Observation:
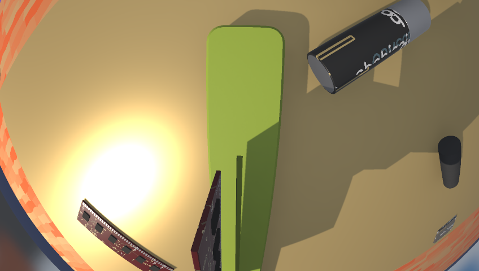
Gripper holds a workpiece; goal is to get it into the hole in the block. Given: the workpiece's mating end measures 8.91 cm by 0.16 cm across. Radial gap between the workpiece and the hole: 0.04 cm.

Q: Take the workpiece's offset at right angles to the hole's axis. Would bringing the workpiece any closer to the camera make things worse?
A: No
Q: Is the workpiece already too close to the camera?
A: No
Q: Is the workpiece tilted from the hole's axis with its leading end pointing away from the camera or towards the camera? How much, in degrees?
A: 0°
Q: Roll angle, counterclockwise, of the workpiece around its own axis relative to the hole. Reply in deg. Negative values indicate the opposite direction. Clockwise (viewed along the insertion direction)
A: -2
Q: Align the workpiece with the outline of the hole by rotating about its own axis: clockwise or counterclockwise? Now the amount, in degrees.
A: counterclockwise, 2°
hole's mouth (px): [237, 234]
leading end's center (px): [219, 248]
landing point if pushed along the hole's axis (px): [222, 234]
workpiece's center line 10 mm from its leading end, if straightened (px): [216, 265]
